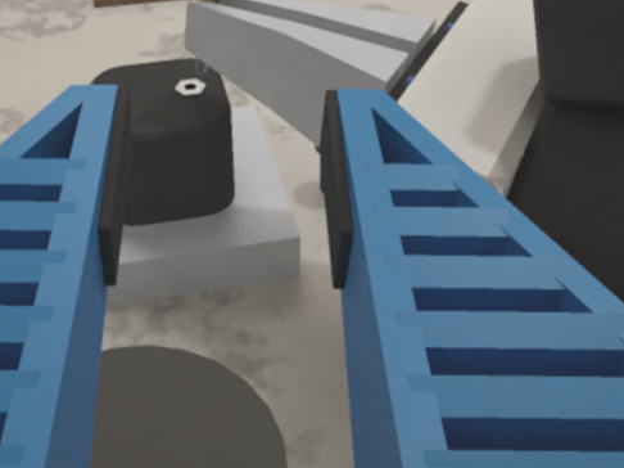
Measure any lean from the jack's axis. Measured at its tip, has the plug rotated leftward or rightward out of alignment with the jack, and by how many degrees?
Leftward, 7.5°
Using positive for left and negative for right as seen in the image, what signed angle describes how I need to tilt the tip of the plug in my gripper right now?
-7.5°
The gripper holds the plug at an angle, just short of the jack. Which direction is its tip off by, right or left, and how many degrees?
Left, 7.5 degrees
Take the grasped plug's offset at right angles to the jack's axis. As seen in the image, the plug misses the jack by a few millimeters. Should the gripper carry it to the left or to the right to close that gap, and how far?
To the left, 4 mm
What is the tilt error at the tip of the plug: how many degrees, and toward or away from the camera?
4.6° away from the camera
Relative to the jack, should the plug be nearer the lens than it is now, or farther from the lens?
Farther
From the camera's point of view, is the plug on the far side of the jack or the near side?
The near side
